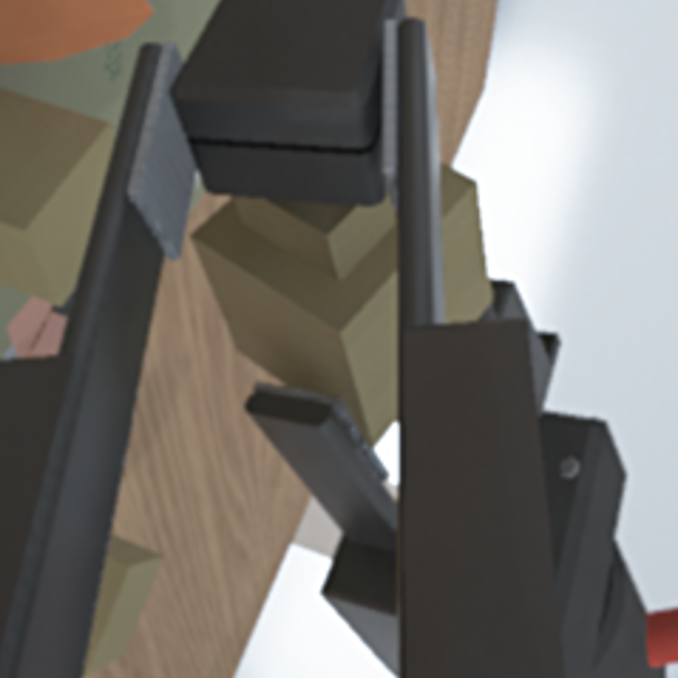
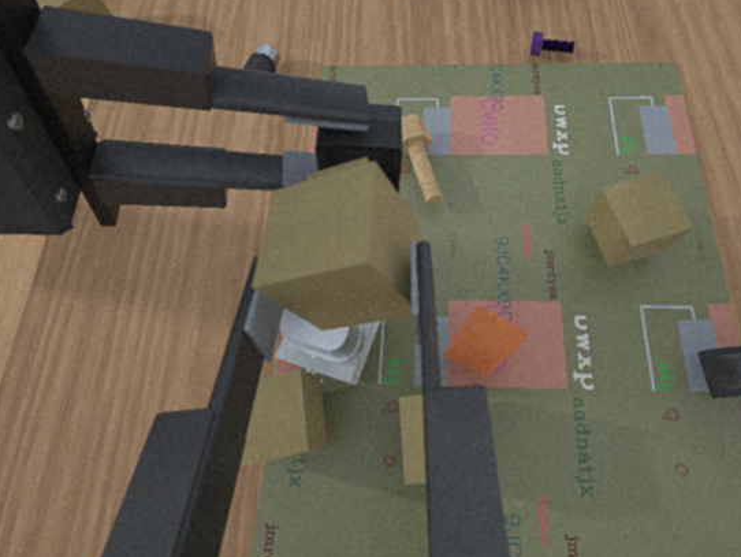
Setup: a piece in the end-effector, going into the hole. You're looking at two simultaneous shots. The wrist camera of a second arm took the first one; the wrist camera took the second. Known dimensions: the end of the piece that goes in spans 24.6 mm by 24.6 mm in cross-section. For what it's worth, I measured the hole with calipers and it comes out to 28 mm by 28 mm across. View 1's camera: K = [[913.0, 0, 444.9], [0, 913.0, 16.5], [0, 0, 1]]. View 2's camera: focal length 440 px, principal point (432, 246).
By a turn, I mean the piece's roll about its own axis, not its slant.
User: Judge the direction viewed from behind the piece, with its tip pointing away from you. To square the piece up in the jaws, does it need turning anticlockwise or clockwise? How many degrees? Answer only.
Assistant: Clockwise, 17.3°

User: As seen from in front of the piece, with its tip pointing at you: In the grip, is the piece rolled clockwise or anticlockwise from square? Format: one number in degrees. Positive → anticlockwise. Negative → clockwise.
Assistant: -17.3
